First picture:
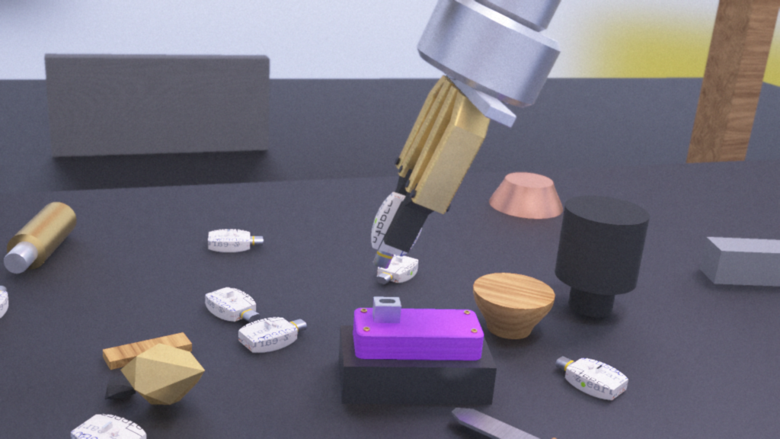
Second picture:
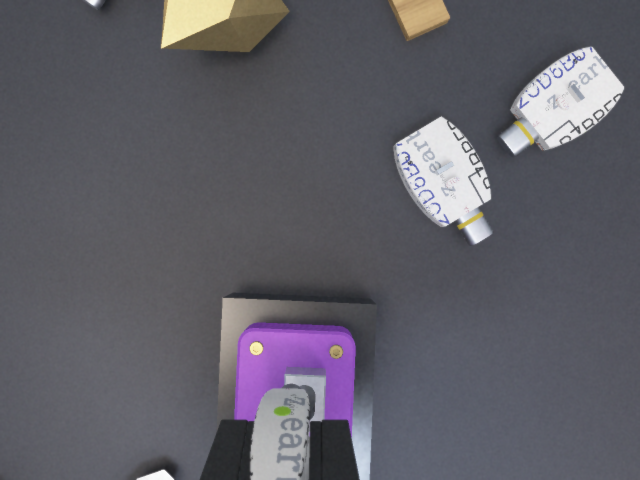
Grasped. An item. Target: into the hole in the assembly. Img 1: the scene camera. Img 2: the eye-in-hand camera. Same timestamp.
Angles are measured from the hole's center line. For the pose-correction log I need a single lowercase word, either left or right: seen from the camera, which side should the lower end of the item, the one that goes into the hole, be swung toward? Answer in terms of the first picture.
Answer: right
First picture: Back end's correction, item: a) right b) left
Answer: b
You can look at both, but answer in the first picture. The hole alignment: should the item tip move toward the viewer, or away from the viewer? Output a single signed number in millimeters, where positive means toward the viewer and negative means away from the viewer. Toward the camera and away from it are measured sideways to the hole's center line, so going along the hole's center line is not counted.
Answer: -3.4
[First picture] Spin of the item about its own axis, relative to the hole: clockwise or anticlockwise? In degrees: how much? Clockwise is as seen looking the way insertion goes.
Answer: anticlockwise, 2 degrees
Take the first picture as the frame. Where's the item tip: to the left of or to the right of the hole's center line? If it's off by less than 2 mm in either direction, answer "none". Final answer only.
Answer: left
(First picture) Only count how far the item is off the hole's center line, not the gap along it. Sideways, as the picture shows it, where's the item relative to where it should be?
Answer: Too far left
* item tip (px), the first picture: x=380, y=265
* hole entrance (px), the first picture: x=387, y=301
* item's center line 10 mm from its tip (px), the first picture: x=386, y=250
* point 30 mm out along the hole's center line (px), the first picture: x=391, y=253
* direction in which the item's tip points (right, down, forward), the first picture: [-0.37, 0.87, 0.32]
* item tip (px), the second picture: x=291, y=401
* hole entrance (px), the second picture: x=304, y=403
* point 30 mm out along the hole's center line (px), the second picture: x=301, y=435
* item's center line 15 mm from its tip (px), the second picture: x=286, y=439
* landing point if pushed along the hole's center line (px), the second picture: x=294, y=380
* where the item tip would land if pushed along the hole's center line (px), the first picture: x=377, y=303
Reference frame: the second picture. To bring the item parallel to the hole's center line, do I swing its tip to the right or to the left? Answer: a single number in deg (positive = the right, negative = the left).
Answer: -1
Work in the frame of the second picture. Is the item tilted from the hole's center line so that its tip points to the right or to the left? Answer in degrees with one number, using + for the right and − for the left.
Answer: 1
